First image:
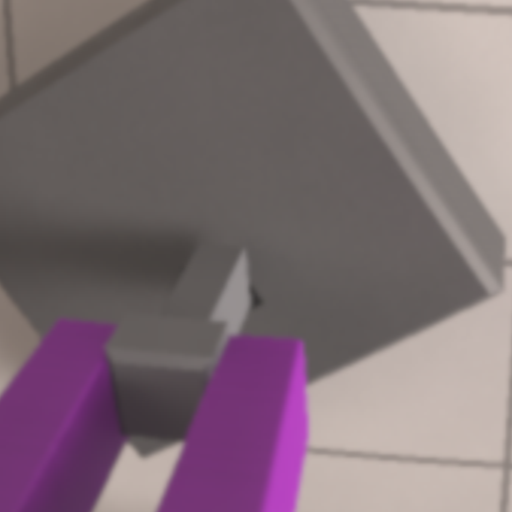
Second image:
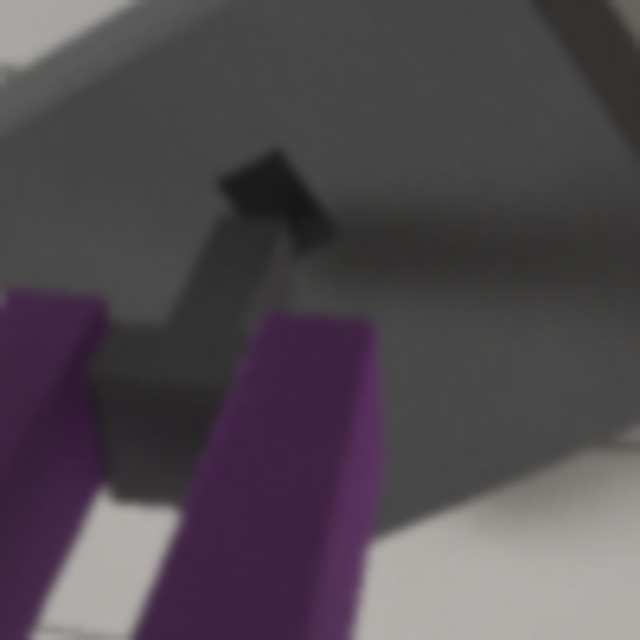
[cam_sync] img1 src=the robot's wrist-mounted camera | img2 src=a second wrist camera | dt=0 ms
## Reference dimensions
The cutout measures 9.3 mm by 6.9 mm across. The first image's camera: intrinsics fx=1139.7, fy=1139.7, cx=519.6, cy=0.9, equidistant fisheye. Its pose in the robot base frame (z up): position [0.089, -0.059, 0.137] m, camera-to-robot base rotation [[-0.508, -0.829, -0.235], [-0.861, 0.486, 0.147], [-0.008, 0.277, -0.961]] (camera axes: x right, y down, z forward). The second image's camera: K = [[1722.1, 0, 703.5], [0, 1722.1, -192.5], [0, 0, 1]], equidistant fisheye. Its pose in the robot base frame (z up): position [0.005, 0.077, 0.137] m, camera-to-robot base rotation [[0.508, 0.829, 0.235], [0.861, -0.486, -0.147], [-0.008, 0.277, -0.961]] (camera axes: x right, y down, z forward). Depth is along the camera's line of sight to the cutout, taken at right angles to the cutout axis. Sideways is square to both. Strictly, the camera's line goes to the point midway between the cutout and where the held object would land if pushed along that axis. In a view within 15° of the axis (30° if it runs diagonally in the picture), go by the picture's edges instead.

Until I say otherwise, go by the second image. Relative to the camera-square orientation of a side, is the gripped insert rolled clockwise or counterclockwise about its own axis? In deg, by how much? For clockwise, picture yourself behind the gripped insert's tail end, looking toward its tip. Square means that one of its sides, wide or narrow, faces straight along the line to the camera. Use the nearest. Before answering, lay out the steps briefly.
Across its tip, its midline runs from (224, 257) to (291, 262)
Square to the camera, that would run from (225, 244) to (289, 274)
So it's rolled about 25° counterclockwise
So: 25° counterclockwise

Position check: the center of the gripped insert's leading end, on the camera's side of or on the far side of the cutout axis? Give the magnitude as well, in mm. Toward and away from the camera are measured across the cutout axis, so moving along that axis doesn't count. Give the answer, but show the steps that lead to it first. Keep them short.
The second image: tip at (257, 260), cutout at (278, 208)
The first image: tip at (224, 274), cutout at (221, 285)
Let g be the gap along the axis, d the offset away from the second image's camera, and s the offset to the right in the second image
s ≈ 0.2 mm
In the second image it looks 4.6 mm out along the axis: 0.54 g + 0.84 d = 4.6
In the first image it looks -1.4 mm out along the axis: 0.56 g - 0.83 d + 0.01 s = -1.4
Solving: g = 2.9 mm, d = 3.6 mm
So: 3.6 mm to the far side

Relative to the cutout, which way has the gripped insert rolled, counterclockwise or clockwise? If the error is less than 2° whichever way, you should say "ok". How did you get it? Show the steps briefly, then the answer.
Across its tip, its midline runs from (224, 257) to (291, 262)
Matched to the cutout, that would run from (230, 273) to (285, 245)
So it's rolled about 32° clockwise
So: Clockwise
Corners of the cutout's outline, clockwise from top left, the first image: (179, 268), (221, 245), (264, 303), (222, 324)
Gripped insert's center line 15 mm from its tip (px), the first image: (192, 340)
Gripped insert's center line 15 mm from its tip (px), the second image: (212, 360)
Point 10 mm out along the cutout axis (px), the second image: (249, 271)
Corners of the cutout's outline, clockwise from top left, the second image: (213, 182), (278, 147), (344, 235), (278, 268)
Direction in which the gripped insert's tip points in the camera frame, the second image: [0.00, -0.27, 0.96]
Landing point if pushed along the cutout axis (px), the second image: (265, 242)
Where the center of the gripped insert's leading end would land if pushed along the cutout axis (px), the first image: (230, 263)

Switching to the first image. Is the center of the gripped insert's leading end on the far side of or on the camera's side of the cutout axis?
Camera's side
